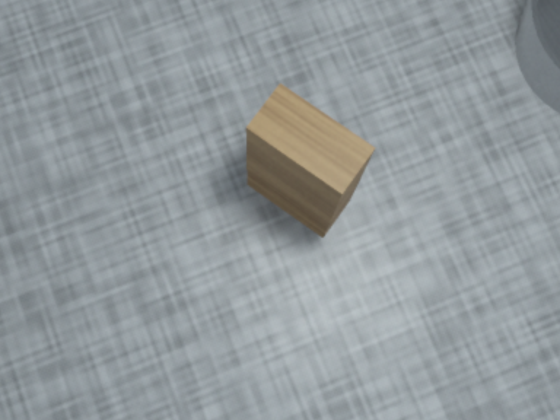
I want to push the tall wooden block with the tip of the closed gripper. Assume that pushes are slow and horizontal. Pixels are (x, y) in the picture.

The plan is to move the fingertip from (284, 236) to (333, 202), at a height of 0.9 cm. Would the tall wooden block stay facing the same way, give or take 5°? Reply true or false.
false
